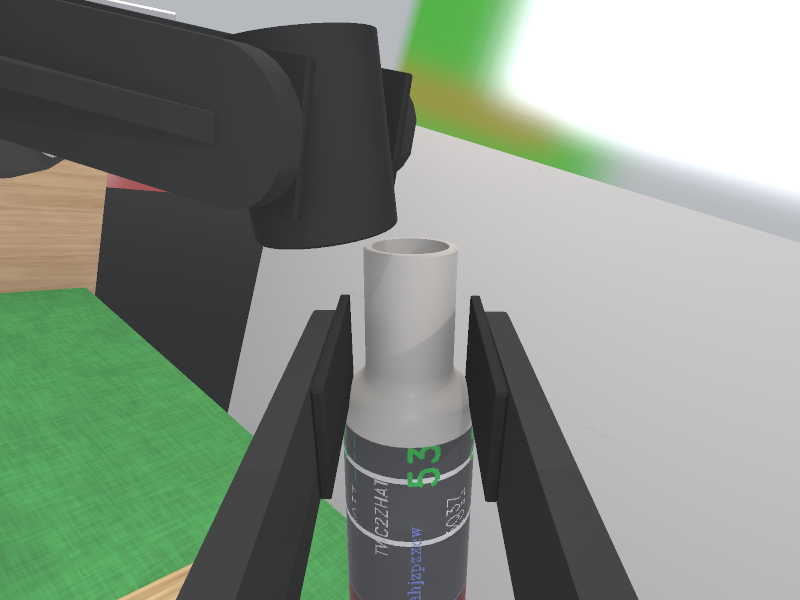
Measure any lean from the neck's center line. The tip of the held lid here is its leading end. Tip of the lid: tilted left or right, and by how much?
Right by 6°

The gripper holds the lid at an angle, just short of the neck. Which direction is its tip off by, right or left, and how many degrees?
Right, 6 degrees

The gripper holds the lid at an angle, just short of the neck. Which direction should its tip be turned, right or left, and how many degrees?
Left, 6 degrees

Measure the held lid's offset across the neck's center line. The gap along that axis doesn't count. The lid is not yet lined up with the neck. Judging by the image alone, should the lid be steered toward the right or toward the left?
Toward the right

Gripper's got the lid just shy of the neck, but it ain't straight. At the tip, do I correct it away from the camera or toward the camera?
Toward

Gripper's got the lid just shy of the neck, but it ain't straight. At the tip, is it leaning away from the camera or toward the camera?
Away

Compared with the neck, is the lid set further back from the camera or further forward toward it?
Further forward

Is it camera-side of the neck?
Yes.

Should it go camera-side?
No.
